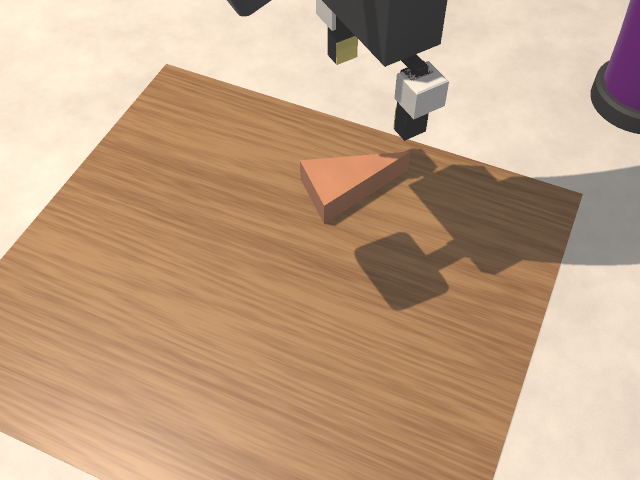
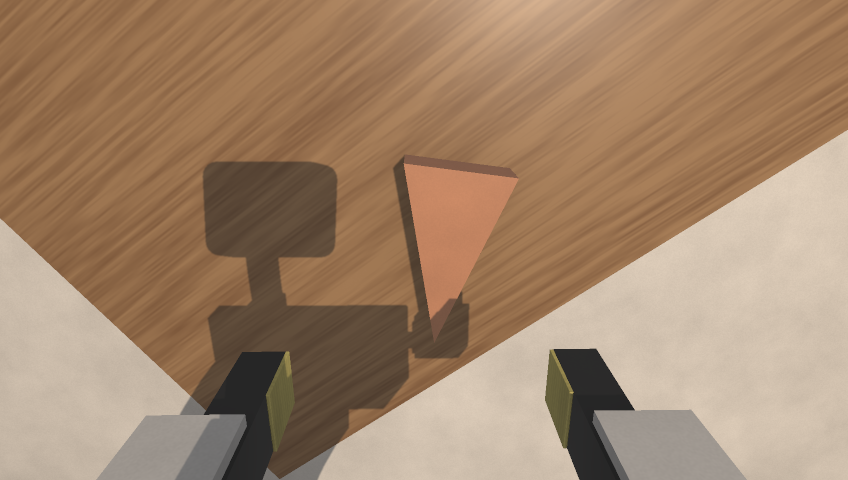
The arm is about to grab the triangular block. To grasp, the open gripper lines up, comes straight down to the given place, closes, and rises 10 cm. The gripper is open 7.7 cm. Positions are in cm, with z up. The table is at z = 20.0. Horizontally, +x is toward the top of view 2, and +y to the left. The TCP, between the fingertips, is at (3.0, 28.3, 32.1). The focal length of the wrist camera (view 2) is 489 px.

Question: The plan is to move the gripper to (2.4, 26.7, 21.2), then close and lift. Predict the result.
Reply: It's held firmly, and lifts cleanly.

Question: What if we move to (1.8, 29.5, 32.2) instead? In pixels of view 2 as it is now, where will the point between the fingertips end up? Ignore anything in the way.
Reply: (378, 411)

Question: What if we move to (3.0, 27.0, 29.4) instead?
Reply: (455, 331)

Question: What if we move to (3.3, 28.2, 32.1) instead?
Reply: (422, 367)

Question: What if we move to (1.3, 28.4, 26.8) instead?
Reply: (415, 335)
